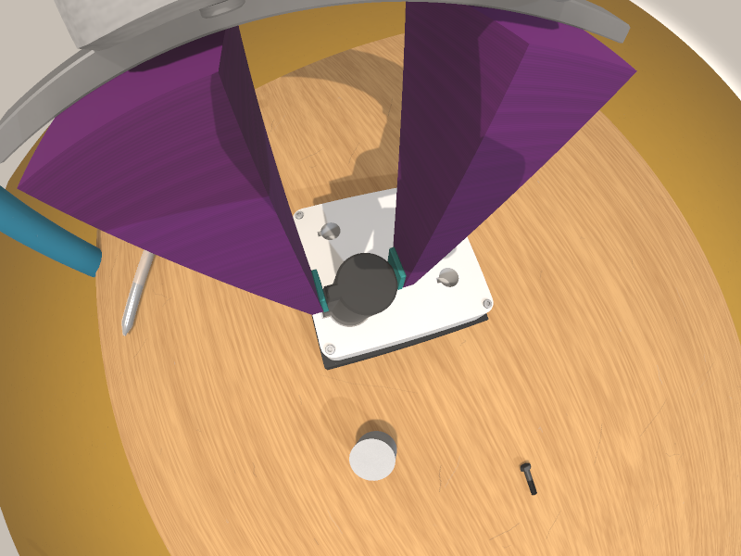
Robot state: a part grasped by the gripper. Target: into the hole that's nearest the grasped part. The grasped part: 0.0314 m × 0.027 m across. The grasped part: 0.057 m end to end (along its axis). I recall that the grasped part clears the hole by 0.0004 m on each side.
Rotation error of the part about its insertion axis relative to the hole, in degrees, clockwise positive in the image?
-2.2
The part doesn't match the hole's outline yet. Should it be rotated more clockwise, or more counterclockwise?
It should be rotated more clockwise.
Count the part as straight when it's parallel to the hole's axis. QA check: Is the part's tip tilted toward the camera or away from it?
The tip is tilted 9.3° away from the camera.
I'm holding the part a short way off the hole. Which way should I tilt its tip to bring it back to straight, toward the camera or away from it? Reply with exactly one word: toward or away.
toward
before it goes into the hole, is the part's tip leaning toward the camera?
no
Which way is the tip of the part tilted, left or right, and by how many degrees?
Left, 7.7 degrees
